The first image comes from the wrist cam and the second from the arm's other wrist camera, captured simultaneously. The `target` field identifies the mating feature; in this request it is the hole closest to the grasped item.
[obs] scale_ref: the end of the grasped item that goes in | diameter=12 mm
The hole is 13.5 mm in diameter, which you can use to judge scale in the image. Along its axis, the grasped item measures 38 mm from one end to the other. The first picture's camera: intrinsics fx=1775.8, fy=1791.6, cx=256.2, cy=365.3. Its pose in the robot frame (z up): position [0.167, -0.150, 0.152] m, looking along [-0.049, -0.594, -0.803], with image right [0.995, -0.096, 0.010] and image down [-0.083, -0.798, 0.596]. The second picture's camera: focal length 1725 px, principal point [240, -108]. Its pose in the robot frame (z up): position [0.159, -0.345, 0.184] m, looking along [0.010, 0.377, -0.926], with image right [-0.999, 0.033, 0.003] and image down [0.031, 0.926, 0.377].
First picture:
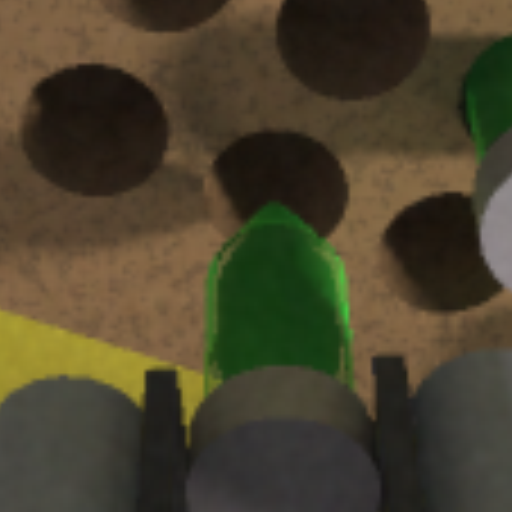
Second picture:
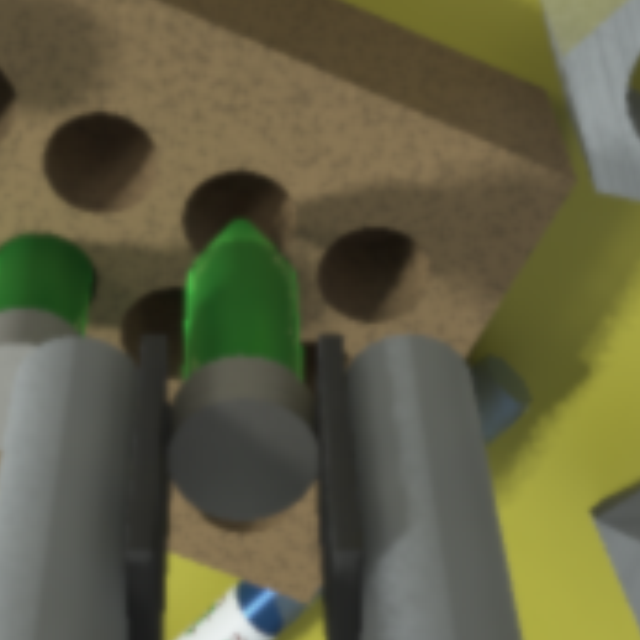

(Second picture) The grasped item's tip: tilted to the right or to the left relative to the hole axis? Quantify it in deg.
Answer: 0.0°
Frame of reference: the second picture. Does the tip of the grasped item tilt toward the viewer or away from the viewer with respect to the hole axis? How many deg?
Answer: 0.2° toward
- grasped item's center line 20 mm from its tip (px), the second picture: [242, 339]
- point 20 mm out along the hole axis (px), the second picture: [239, 325]
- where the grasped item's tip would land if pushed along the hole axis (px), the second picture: [241, 216]
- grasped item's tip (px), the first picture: [274, 217]
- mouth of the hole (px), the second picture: [239, 220]
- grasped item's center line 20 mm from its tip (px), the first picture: [278, 347]
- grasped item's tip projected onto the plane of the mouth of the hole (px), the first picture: [273, 199]
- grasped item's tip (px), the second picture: [241, 231]
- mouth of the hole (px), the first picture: [275, 194]
